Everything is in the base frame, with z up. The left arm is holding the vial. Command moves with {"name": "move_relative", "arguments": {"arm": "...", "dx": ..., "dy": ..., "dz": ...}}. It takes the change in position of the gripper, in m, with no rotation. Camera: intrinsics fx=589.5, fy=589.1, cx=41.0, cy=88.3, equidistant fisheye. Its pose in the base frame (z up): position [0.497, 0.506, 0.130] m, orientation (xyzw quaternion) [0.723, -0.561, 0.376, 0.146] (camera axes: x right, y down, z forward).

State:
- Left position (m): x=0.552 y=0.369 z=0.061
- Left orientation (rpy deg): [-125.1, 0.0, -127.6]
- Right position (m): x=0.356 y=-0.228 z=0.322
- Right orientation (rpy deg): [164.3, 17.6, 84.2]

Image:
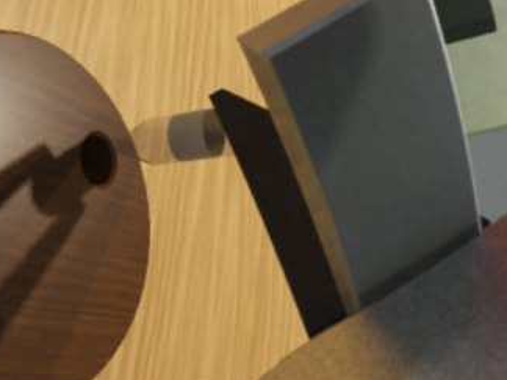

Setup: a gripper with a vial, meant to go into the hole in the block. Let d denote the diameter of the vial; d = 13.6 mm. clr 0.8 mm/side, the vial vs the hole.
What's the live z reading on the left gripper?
0.061 m
